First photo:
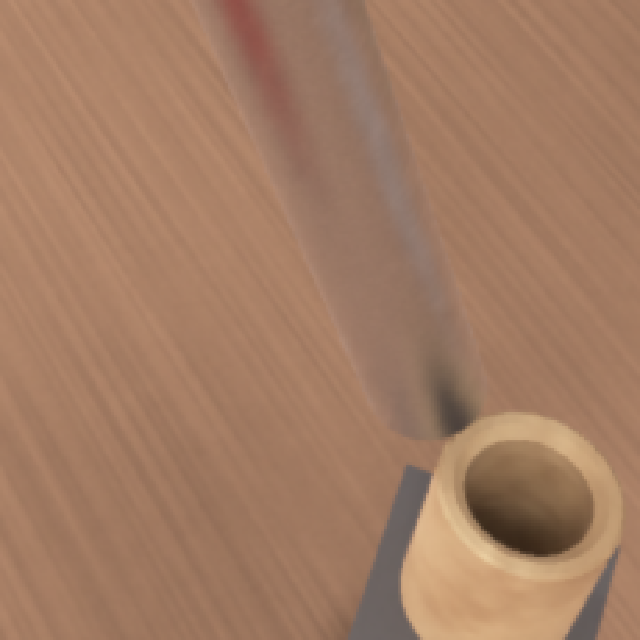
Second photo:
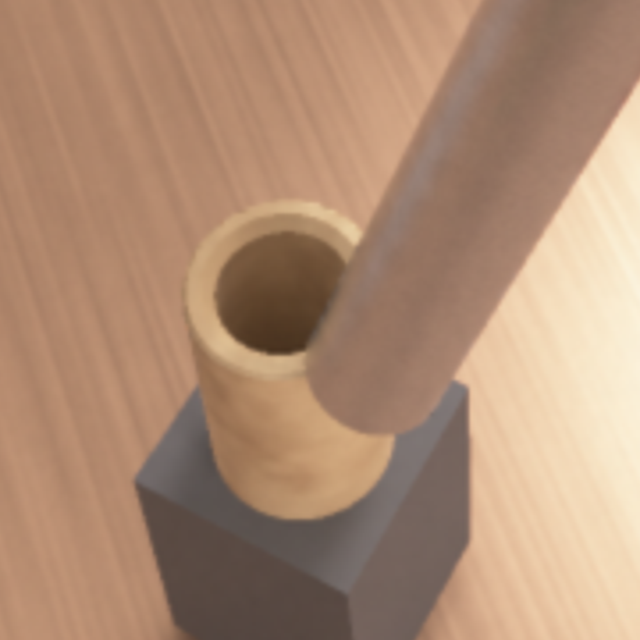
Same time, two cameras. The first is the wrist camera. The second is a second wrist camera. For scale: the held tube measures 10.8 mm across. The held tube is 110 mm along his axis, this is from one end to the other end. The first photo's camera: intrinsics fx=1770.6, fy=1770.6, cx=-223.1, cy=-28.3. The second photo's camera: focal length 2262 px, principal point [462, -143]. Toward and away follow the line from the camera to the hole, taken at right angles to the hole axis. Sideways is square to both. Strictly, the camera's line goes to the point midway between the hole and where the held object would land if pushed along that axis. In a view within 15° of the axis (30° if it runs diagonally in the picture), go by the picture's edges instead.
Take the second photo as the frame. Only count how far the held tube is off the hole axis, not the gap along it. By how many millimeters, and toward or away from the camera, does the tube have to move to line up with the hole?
10.1 mm away from the camera.
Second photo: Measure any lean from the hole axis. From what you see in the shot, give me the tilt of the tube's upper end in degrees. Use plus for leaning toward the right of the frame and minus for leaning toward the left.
16°
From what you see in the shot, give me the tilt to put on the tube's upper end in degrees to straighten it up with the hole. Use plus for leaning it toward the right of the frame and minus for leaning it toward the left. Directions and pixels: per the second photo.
-16°
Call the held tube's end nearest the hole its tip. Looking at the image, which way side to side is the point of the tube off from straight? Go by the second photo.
Left
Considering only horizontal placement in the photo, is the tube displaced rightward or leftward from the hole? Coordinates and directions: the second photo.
It's displaced rightward.
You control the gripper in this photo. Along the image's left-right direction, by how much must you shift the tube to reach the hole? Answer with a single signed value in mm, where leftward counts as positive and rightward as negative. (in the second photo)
+6.3 mm
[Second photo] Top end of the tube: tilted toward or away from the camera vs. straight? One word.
toward
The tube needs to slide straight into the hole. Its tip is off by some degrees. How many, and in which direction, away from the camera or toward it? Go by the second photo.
3 degrees, away from the camera.
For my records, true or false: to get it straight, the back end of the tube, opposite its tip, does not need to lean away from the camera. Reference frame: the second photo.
False
